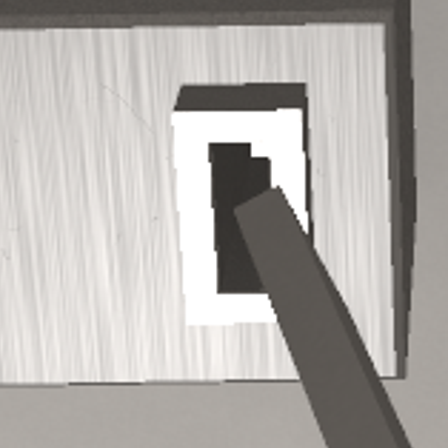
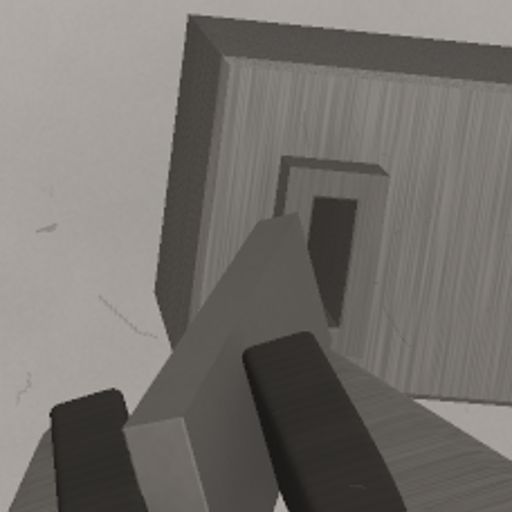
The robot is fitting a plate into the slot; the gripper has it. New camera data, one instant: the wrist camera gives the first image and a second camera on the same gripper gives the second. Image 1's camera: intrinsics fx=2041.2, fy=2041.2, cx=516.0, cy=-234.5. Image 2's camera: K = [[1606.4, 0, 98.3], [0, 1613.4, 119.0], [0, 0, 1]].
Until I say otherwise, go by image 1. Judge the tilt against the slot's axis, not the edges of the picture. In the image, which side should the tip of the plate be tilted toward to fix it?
Right
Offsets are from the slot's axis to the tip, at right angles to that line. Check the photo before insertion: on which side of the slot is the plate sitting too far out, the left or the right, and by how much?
The right, 5.6 mm
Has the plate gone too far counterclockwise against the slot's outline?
Yes
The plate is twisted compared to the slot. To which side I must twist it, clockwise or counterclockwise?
Clockwise
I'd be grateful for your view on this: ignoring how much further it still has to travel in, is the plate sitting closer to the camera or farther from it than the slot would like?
closer
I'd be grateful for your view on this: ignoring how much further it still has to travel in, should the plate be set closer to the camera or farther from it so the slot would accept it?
farther
